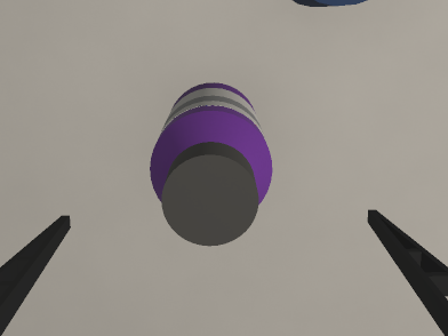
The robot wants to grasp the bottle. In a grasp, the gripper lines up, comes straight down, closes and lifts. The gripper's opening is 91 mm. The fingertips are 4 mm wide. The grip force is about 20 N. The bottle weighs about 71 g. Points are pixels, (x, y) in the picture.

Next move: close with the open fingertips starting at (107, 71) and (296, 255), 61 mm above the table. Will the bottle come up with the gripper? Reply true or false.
true
